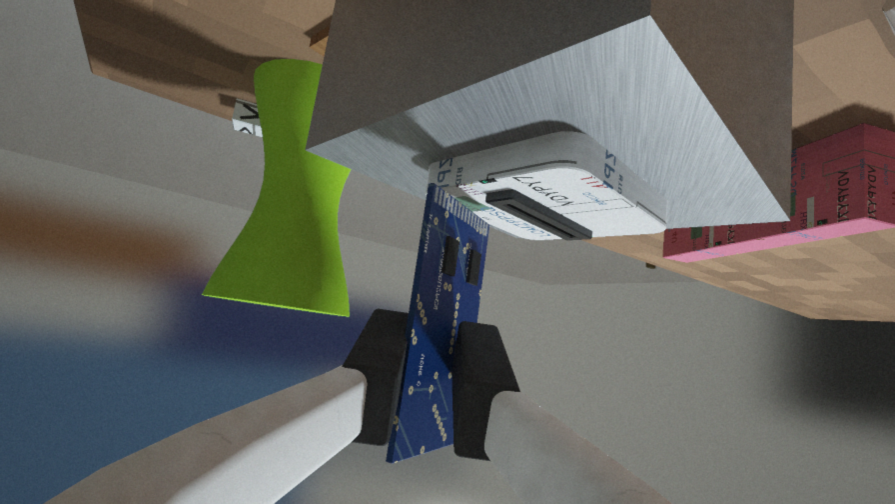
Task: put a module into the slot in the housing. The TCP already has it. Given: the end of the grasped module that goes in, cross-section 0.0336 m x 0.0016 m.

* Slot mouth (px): (542, 222)
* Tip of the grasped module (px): (462, 206)
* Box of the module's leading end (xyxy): [428, 182, 489, 224]
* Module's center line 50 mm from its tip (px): (434, 406)
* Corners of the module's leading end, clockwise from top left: (428, 182), (434, 182), (489, 224), (484, 224)
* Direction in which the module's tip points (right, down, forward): [0.14, -0.98, 0.16]
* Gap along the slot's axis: 2.1 mm
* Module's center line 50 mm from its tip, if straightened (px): (434, 406)
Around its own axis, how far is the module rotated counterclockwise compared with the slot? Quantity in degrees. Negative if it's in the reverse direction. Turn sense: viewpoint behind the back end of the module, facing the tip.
-17.6
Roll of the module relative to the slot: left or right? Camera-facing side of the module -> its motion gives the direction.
Right
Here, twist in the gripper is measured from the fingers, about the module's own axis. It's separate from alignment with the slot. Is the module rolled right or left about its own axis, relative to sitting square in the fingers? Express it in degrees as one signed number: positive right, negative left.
-29.9
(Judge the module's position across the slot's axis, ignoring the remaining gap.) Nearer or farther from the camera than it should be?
nearer
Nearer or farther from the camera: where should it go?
farther
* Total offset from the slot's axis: 26.5 mm
